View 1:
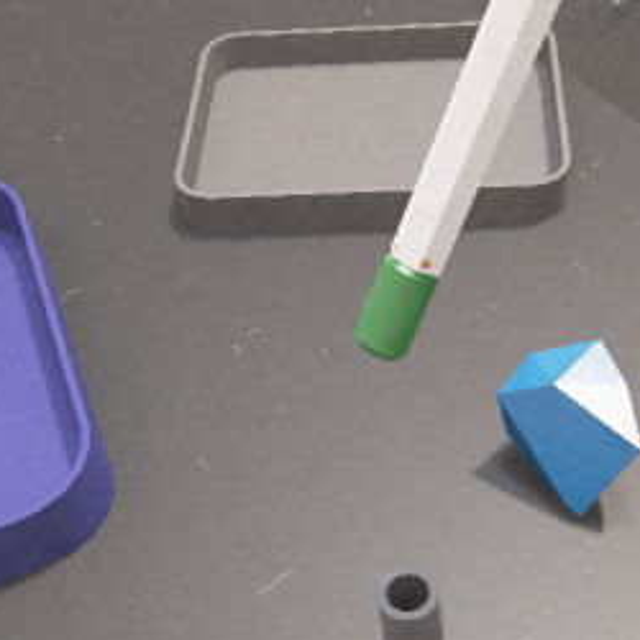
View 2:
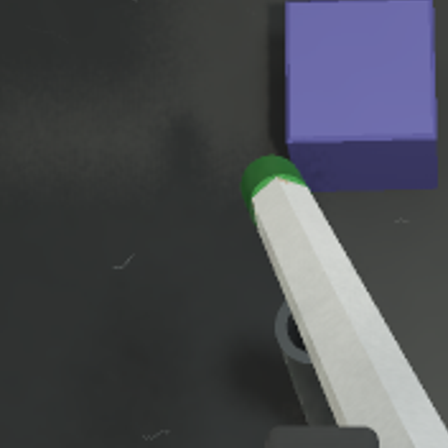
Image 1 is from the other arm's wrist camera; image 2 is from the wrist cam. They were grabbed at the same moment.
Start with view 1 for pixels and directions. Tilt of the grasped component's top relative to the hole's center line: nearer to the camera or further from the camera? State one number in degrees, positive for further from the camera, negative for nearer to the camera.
21
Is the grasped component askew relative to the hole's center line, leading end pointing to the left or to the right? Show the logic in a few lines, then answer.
Leading end at (378, 349)
30 mm back along its center line: (464, 144)
If it were straight, that would be at (355, 161)
The difference has a component of 114.7 px to the right
At about 7.97 px/mm, that's 114.7 / 7.97 = 14.4 mm
Its top leans asin(14.4 / 30) = 29° that way, so its leading end points to the left
Answer: Left
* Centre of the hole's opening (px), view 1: (407, 592)
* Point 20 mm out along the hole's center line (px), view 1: (400, 535)
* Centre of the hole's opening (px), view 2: (313, 326)
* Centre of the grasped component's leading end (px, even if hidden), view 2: (270, 184)
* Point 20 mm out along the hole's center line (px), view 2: (303, 291)
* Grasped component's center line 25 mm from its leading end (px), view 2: (293, 231)
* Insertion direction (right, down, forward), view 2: [0.00, 0.17, 0.99]
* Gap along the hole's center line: 67.1 mm
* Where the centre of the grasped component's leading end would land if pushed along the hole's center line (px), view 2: (310, 325)
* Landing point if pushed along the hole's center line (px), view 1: (407, 594)
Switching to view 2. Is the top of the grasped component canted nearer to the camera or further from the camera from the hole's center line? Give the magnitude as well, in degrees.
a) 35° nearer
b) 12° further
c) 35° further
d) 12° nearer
a
